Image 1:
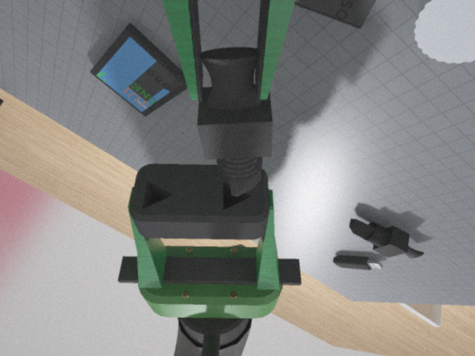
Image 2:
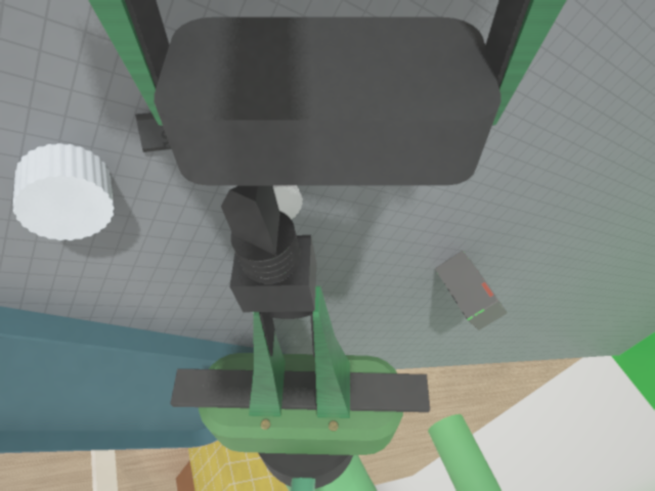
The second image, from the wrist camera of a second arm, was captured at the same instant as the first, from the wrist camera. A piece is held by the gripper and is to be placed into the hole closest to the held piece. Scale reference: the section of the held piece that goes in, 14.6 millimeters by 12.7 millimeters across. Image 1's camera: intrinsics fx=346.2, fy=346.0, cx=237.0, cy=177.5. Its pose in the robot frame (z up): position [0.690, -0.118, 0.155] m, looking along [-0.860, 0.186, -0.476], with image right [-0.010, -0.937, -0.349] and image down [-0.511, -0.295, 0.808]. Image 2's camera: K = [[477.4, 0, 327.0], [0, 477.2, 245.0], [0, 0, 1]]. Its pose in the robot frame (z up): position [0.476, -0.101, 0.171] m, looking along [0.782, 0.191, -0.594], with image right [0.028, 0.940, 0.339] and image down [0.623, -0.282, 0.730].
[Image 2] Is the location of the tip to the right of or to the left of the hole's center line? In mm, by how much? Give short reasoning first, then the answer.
Tip at (247, 188), hole at (260, 149)
Gap along the axis ≈ 10.4 mm
Pushed straight in, it lands at (241, 158)
Its miss has a component of 20.7 px to the left
Scale that way ≈ 4.46 px/mm
Offset = 20.7 / 4.46 = 4.6 mm
Answer: Left, 4.6 mm
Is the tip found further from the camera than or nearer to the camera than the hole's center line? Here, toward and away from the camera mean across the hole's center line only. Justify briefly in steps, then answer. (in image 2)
Image 2: tip at (247, 188), hole at (260, 149)
Image 1: tip at (242, 188), hole at (232, 196)
Let g be the gap along the axis, d the offset away from image 2's camera, and s the offset to the right in image 2
s ≈ -4.6 mm
In image 2 it looks 8.8 mm out along the axis: 0.72 g - 0.69 d - 0.02 s = 8.8
In image 1 it looks 3.2 mm out along the axis: 0.53 g + 0.83 d + 0.19 s = 3.2
Solving: g = 10.4 mm, d = -1.7 mm
Answer: Nearer
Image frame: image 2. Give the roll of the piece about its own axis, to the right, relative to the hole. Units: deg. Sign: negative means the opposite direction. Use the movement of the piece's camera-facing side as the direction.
-1
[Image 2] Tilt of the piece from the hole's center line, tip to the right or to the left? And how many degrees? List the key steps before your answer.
Tip at (247, 188)
50 mm back along its center line: (280, 288)
If it were straight, that would be at (268, 288)
The difference has a component of 12.1 px to the right
At about 3.06 px/mm, that's 12.1 / 3.06 = 4.0 mm
Its tail end leans asin(4.0 / 50) = 5° that way, so its tip points to the left
Answer: Left, 5°
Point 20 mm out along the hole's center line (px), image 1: (232, 170)
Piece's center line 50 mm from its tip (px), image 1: (234, 102)
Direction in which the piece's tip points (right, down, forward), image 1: [0.06, 0.58, 0.81]
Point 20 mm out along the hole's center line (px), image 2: (269, 204)
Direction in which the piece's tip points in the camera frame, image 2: [-0.08, -0.56, -0.83]
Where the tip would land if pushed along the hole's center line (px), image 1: (241, 201)
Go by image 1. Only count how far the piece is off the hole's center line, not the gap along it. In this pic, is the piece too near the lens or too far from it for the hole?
Too near
